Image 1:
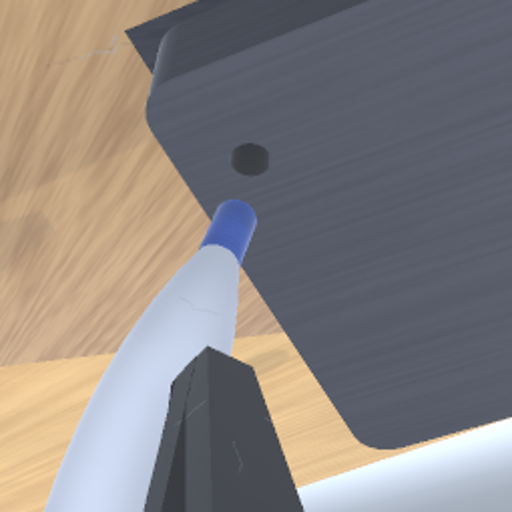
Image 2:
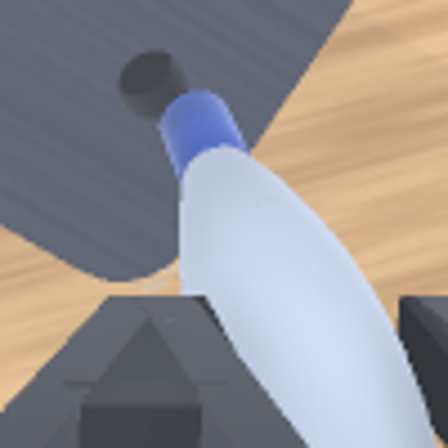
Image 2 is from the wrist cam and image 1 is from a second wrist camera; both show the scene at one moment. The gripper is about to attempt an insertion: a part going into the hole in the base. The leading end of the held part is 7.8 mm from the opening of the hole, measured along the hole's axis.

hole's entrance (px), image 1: (250, 159)
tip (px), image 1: (236, 216)
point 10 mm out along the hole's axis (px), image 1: (246, 225)
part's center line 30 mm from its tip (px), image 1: (128, 470)
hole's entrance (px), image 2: (153, 85)
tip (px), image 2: (194, 122)
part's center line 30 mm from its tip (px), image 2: (318, 406)
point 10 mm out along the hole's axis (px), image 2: (178, 124)
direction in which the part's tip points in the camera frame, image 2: [-0.05, -0.56, 0.83]
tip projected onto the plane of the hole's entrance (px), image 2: (173, 91)
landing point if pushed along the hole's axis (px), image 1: (240, 166)

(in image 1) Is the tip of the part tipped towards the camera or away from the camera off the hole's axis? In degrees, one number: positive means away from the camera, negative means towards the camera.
4.0

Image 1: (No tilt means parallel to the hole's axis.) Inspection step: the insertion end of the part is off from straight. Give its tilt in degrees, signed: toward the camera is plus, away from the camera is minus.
-4.0°

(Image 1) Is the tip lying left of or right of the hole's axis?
left

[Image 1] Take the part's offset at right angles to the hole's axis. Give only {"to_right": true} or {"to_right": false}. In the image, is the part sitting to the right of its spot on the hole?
{"to_right": false}

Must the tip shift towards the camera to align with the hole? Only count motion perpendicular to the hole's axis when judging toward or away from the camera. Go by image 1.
yes

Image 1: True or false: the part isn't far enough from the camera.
False

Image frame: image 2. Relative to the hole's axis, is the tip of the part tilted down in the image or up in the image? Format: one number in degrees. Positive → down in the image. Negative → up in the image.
-12.5

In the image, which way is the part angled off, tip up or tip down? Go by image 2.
Tip up
